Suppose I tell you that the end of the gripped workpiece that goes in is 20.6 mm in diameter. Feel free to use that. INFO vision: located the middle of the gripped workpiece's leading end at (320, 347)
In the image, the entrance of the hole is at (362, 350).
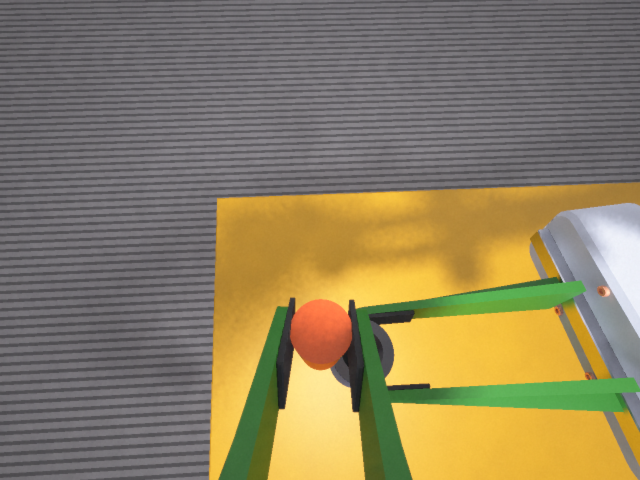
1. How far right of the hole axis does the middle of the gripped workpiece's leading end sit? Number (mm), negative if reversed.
-20.9
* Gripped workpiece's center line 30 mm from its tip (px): (321, 334)
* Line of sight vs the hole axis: 11 degrees
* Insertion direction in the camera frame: [0.00, 0.49, 0.87]

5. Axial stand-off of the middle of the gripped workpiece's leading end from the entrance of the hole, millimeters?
Hard to tell from nearly end-on: probably 0 to 15 mm. A side view would help.
